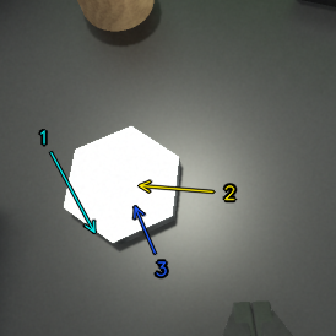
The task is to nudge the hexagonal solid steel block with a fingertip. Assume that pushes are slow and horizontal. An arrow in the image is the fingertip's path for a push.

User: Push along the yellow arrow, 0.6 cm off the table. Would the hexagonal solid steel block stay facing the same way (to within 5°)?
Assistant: Yes
